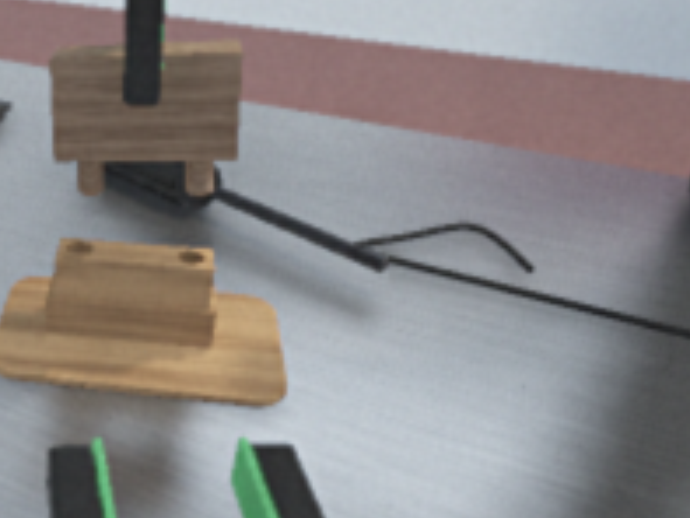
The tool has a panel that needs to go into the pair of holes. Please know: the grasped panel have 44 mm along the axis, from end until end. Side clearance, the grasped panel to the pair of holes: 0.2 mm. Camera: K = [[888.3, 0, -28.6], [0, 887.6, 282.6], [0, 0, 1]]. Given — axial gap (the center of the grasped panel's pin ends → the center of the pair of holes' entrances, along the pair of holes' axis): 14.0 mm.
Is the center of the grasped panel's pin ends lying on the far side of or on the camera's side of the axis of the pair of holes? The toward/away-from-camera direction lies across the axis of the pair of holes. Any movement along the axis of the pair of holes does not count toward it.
Far side

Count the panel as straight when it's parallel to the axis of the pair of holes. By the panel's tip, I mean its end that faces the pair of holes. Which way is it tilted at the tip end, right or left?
right

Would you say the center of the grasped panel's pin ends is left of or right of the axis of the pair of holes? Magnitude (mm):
Right, 1.2 mm

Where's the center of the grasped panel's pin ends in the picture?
(144, 191)

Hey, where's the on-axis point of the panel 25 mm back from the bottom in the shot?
(144, 112)

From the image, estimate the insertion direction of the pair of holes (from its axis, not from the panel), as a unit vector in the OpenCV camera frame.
[0.01, 0.88, 0.48]

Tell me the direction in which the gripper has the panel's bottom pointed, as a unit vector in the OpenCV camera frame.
[0.08, 0.90, 0.44]

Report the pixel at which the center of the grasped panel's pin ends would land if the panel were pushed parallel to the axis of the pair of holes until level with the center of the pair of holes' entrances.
(140, 232)

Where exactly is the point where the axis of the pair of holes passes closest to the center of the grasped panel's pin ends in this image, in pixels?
(138, 210)
